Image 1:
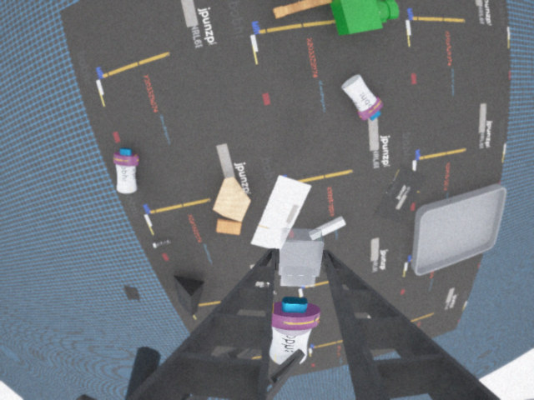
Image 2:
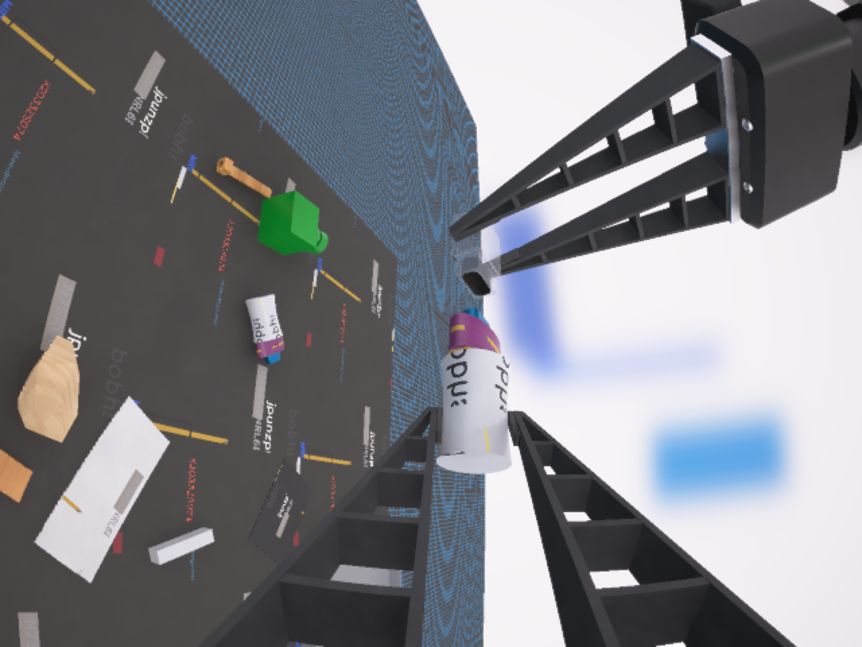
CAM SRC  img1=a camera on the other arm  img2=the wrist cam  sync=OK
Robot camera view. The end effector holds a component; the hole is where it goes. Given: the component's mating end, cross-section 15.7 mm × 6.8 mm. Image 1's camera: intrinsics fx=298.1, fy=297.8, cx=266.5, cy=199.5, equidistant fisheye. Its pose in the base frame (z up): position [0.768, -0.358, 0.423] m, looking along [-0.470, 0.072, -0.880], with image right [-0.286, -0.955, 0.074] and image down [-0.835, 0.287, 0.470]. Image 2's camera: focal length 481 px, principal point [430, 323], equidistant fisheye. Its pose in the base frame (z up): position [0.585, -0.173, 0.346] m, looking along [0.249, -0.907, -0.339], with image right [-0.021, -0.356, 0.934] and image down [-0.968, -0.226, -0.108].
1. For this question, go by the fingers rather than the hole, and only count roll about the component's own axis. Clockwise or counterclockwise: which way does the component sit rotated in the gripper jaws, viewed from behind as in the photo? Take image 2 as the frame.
Counterclockwise
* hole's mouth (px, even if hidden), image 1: [297, 280]
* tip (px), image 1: [294, 300]
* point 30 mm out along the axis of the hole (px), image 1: [293, 315]
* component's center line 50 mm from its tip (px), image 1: [288, 348]
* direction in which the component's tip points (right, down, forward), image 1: [0.03, -0.90, -0.43]
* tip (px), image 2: [476, 319]
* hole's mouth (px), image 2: [476, 284]
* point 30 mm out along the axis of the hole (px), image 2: [476, 350]
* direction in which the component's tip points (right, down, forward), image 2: [0.05, -0.84, 0.54]
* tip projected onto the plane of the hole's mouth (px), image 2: [476, 284]
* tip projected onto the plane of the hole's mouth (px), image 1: [297, 280]
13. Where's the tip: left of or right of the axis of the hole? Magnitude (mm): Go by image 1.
0.0 mm
